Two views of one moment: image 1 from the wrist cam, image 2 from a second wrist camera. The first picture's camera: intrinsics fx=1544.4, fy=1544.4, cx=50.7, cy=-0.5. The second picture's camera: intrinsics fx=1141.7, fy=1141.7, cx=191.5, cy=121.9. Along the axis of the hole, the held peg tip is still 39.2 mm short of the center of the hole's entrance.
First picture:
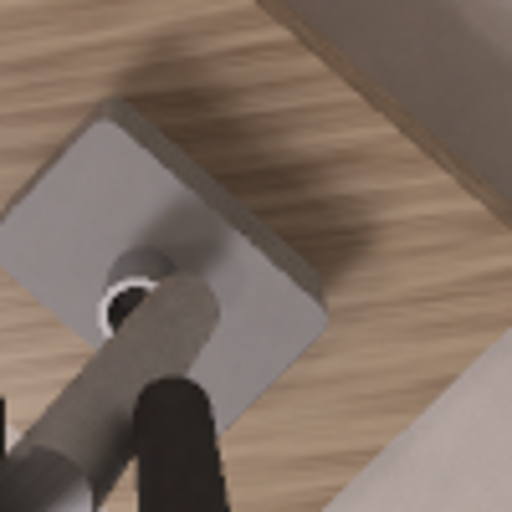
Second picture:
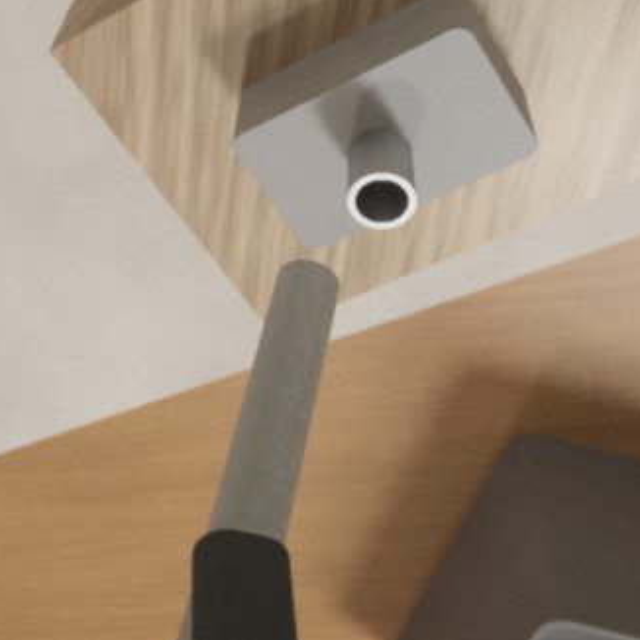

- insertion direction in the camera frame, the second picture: [0.12, -0.53, 0.84]

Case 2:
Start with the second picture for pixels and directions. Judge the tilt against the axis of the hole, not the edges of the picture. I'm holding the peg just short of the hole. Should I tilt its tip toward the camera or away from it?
Away from the camera.
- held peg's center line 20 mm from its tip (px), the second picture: (283, 385)
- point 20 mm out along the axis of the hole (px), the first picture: (129, 364)
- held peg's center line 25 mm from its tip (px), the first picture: (145, 360)
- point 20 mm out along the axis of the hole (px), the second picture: (384, 270)
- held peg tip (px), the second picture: (308, 282)
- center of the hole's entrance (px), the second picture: (381, 201)

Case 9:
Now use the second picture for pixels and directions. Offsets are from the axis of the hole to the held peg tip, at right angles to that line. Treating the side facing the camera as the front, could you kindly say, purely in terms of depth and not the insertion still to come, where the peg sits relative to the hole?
In front of it

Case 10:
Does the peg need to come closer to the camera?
No.
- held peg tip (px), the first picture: (183, 309)

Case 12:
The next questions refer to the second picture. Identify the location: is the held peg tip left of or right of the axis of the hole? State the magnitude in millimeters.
12 mm left
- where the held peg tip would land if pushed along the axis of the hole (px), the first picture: (191, 223)

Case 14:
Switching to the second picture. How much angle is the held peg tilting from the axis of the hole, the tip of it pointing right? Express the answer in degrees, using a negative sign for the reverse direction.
8

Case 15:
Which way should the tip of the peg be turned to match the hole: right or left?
Left
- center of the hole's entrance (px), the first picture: (138, 316)
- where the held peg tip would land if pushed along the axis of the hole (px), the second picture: (314, 142)
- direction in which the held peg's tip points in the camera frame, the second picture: [0.25, -0.61, 0.75]

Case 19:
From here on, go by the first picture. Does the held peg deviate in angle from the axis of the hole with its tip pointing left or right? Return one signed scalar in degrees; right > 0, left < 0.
9

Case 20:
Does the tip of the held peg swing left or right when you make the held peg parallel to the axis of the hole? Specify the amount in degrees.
9 degrees left
